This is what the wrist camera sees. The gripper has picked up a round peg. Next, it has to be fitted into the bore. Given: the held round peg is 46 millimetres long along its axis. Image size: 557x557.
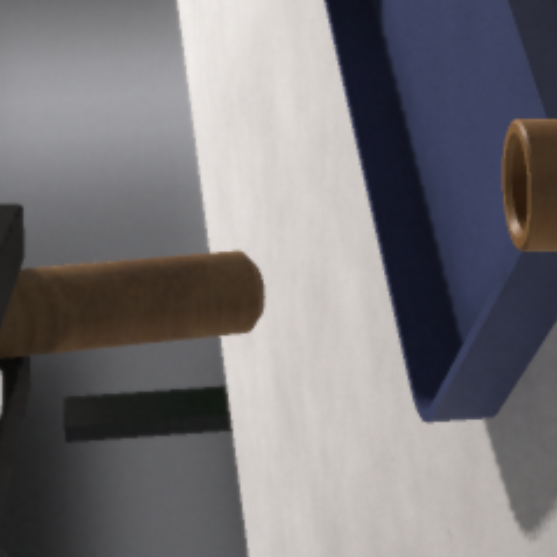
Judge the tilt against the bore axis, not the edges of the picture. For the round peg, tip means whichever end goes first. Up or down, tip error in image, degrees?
Up 4°

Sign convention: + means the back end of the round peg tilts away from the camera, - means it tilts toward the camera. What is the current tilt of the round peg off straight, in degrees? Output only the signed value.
-20

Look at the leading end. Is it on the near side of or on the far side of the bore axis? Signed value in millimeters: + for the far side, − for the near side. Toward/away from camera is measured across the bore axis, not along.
5.4
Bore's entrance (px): [515, 185]
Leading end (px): [254, 290]
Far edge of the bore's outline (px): [506, 186]
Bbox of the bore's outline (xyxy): [505, 139, 526, 231]
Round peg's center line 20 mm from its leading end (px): [109, 304]
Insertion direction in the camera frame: [1.00, -0.01, -0.06]
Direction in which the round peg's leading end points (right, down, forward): [0.96, -0.03, 0.29]
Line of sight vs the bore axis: 78°
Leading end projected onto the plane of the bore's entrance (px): [512, 290]
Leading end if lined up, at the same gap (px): [253, 186]
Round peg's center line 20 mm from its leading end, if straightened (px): [103, 290]
